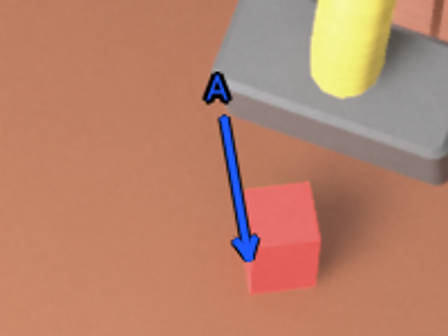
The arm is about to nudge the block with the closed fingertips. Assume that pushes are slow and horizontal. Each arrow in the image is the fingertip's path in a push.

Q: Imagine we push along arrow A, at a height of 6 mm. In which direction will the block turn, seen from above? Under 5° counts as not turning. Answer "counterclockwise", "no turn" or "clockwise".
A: counterclockwise
